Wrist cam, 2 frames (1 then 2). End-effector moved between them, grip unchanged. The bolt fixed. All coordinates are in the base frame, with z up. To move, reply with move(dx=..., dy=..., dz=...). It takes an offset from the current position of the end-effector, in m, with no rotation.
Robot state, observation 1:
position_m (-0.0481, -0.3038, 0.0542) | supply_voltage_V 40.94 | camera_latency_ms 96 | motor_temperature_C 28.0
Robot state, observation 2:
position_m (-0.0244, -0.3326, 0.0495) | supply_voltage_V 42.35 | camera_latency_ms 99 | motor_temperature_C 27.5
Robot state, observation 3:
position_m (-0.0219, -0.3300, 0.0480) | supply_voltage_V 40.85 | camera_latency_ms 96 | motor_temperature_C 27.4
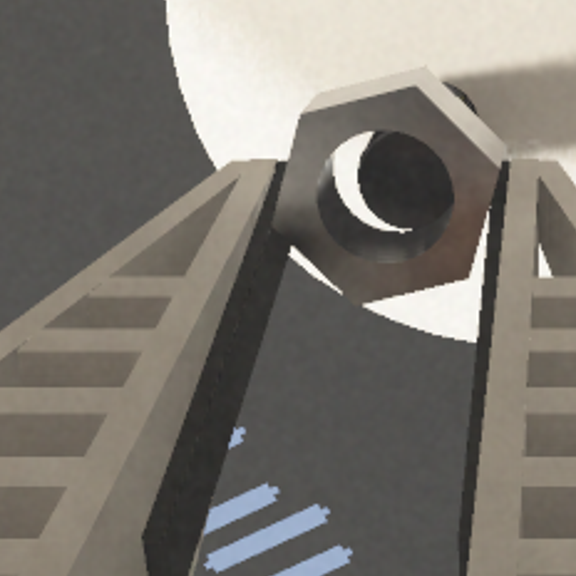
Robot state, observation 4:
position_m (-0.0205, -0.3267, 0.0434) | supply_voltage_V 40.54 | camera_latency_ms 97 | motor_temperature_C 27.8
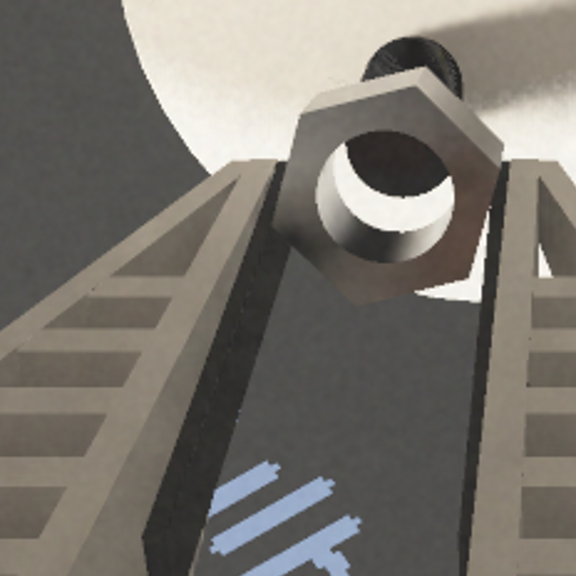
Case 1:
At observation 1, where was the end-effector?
(-0.0481, -0.3038, 0.0542)
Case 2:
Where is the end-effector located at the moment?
(-0.0205, -0.3267, 0.0434)
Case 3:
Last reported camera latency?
97 ms
